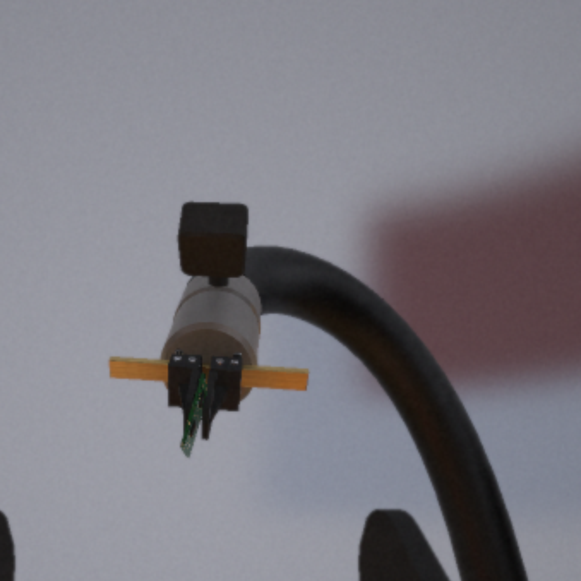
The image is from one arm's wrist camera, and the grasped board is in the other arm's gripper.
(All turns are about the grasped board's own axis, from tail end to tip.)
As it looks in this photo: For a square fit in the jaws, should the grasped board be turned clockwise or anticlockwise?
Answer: Anticlockwise
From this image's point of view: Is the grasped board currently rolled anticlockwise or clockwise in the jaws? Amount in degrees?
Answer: 12° clockwise
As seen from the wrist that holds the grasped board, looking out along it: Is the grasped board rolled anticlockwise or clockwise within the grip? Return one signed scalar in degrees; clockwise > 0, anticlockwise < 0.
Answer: -12
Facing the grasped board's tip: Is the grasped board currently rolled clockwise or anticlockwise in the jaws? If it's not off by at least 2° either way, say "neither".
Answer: Clockwise
